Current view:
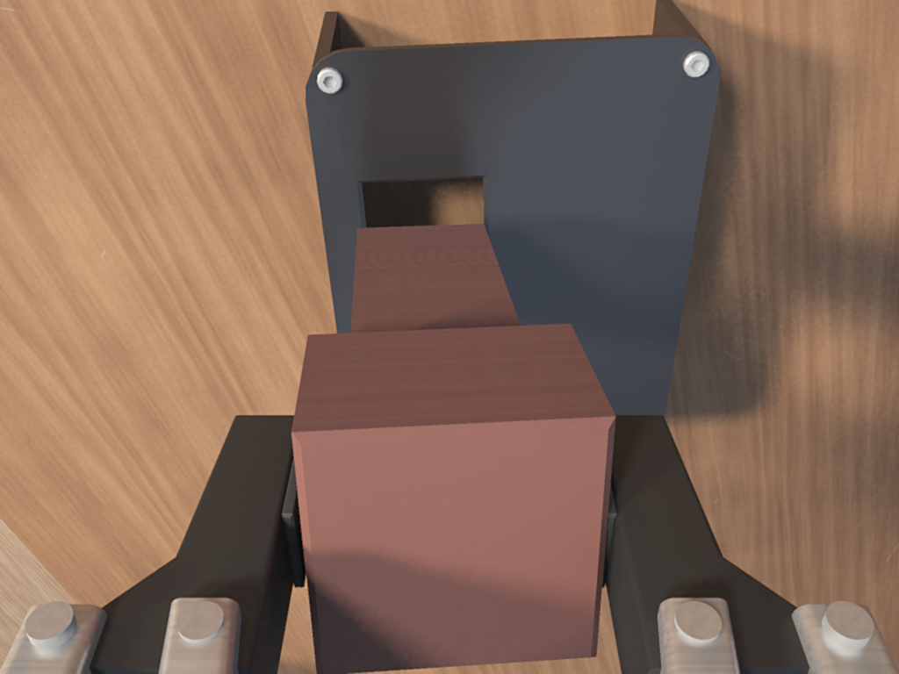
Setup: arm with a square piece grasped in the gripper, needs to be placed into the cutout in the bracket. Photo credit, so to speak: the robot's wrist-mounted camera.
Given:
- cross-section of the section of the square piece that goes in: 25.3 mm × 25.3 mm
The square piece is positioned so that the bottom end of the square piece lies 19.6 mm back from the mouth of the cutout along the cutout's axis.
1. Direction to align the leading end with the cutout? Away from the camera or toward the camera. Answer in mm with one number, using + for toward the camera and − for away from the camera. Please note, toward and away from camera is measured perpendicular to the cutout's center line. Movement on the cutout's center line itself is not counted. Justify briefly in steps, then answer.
Leading end at (422, 283), cutout at (425, 235)
Gap along the axis ≈ 19.6 mm
Pushed straight in, it lands at (420, 234)
Its miss has a component of 0.3 px toward the camera
Scale that way ≈ 3.85 px/mm
Offset = 0.3 / 3.85 = 0.1 mm
Answer: -0.1
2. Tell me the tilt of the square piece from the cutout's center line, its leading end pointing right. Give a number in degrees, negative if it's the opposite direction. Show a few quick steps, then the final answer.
Leading end at (422, 283)
50 mm back along its center line: (437, 402)
If it were straight, that would be at (427, 456)
The difference has a component of 12.0 px right
At about 6.32 px/mm, that's 12.0 / 6.32 = 1.9 mm
Its tail end leans asin(1.9 / 50) = 2° that way, so its leading end points left
Answer: -2
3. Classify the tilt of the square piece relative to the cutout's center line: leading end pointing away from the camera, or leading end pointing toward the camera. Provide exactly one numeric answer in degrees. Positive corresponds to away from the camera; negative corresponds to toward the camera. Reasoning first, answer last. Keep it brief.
If it were straight, the square piece would be seen about 34° from end-on
It's seen about 22° from end-on
Its tail end leans 34 - 22 = 12° toward the camera, so its leading end points away from the camera
Answer: 12
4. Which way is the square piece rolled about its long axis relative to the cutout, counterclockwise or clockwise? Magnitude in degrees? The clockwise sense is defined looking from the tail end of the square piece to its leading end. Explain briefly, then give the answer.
Across its leading end, its midline runs from (364, 285) to (479, 281)
Matched to the cutout, that would run from (364, 287) to (479, 279)
So it's rolled about 2° clockwise
Answer: Clockwise, 2 deg
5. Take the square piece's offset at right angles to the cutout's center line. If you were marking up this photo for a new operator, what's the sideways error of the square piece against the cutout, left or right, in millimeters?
Left, 1.1 mm
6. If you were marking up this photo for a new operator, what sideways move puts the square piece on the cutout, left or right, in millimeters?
Right, 1.1 mm
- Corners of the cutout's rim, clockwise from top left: (361, 185), (483, 179), (484, 281), (371, 286)
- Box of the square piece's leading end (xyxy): [361, 226, 479, 337]
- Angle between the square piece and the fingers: 12 deg
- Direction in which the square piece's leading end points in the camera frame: [-0.08, -0.42, 0.90]
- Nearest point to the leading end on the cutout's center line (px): (427, 283)
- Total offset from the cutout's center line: 1.1 mm
